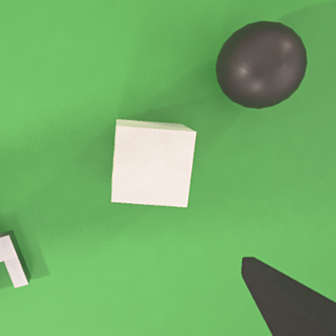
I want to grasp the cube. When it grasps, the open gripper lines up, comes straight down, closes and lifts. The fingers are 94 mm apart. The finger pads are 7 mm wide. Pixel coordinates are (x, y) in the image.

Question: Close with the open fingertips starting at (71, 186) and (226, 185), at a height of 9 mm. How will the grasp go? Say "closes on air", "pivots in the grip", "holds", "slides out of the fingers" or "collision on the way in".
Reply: holds
